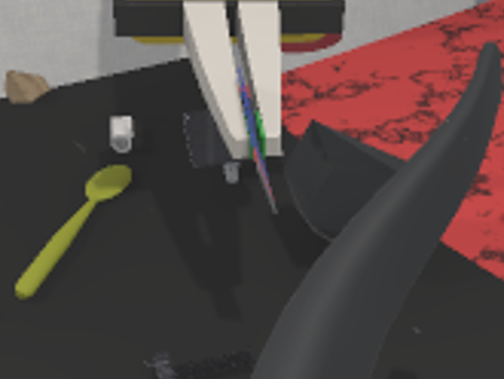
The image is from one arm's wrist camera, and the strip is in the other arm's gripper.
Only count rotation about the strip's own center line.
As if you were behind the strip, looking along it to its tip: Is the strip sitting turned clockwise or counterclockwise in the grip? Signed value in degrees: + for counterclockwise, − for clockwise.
-13

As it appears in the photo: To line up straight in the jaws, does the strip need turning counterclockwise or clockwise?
clockwise

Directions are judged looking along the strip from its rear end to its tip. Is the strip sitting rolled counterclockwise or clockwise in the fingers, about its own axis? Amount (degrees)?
13 degrees clockwise
